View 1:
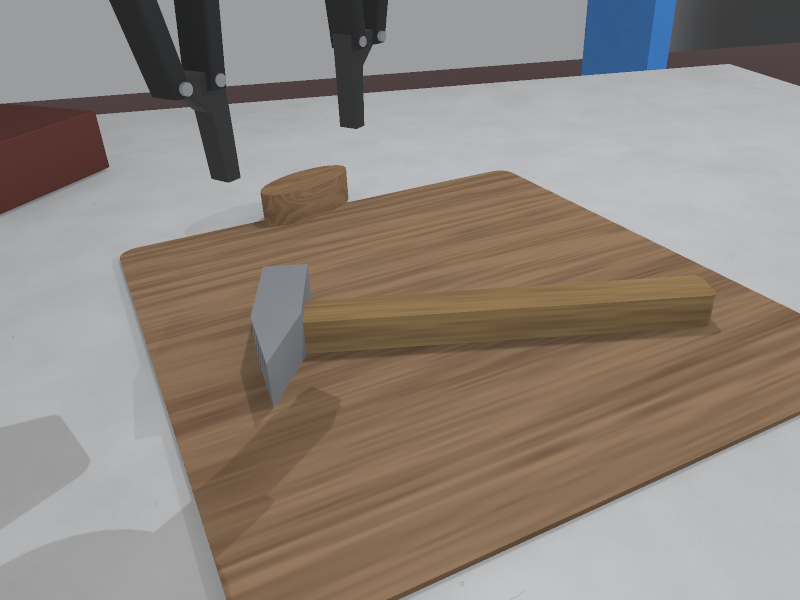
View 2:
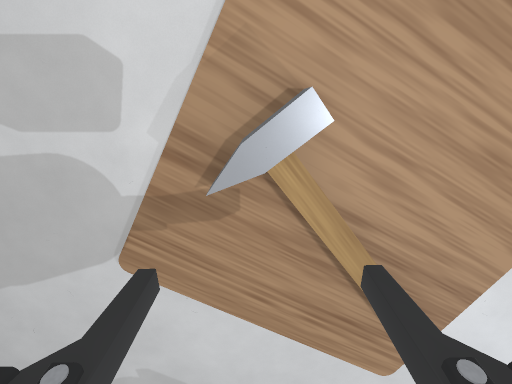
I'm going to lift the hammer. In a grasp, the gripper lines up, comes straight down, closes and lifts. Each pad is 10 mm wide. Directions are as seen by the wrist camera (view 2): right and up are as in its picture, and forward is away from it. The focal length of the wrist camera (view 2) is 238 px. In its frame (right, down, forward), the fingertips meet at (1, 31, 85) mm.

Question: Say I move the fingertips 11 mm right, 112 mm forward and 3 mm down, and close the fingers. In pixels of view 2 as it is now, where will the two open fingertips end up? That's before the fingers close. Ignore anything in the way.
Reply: (227, 234) and (315, 232)

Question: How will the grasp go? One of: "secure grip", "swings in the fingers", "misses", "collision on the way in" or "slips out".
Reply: collision on the way in
